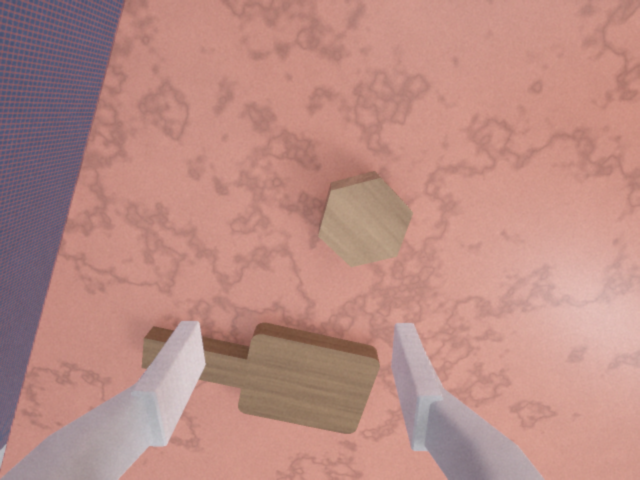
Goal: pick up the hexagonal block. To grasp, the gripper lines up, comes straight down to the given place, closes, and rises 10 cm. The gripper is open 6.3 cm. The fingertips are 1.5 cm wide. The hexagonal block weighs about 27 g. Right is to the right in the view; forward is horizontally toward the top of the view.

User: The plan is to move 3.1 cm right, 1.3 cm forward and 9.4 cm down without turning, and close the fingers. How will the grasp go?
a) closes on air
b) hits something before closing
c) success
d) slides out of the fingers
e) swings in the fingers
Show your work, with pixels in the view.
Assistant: Open fingertips: (309, 222) and (420, 222)
Their height above the table: 1.9 cm
Way in: clear.
The fingers overlap it by 0.4 cm from their tips.
Width at the pads: 5.2 cm
Once gripped, the pads press on it head-on.
Weight: about 27 g
Center of mass: (363, 218), 0.0 cm horizontally from the middle of where it's gripped
The pads can hold that.
Answer: c

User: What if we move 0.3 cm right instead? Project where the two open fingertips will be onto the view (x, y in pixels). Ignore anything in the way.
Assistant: (212, 343) and (401, 345)

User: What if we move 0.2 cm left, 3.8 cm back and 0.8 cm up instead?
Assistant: (202, 449) and (383, 453)
